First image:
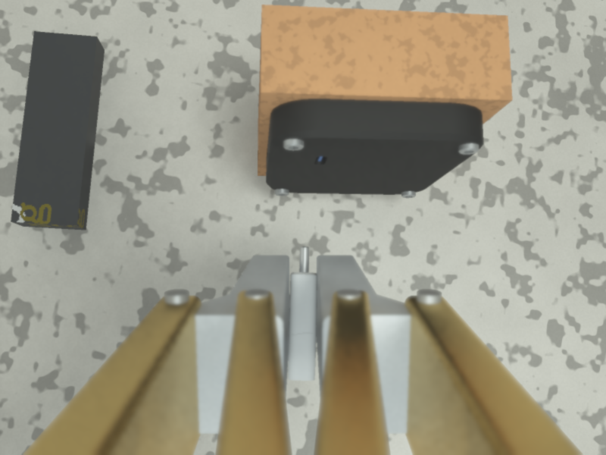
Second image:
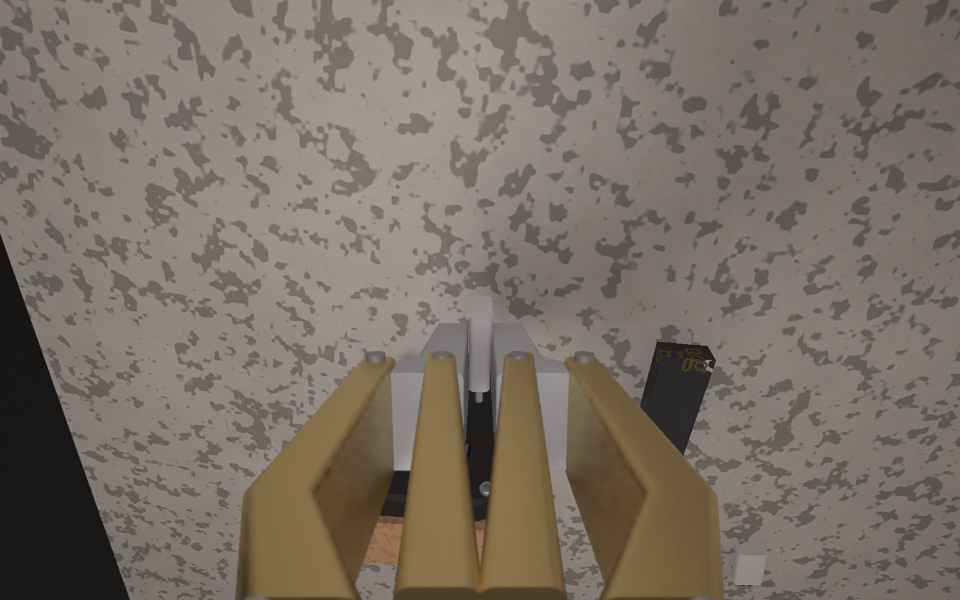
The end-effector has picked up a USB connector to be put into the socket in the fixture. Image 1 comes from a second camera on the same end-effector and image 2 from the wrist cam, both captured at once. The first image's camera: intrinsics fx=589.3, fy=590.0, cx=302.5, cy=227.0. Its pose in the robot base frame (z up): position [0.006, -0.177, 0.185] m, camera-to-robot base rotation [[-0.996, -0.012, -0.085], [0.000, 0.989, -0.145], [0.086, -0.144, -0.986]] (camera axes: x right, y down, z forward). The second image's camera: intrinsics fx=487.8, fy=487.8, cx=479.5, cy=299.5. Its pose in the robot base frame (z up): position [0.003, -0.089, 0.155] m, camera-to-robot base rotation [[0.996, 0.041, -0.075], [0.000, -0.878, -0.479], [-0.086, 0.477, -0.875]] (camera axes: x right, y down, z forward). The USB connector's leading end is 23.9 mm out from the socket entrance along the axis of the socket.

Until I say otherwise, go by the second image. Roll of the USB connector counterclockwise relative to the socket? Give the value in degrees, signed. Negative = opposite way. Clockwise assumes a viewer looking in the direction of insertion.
5
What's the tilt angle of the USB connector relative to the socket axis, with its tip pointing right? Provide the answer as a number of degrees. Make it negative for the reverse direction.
-1
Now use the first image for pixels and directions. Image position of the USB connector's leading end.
[304, 248]
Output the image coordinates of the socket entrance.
[320, 160]
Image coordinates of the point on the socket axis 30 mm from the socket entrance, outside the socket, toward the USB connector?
[321, 270]
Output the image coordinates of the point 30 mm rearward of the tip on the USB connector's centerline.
[301, 362]
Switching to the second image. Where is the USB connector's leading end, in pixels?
[478, 394]
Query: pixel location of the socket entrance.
[466, 449]
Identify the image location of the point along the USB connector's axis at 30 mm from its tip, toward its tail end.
[481, 317]
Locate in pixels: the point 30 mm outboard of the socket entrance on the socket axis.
[465, 381]
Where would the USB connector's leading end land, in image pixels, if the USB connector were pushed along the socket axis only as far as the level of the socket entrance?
[478, 447]
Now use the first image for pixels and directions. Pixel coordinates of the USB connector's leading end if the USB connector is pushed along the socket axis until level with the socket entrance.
[304, 161]
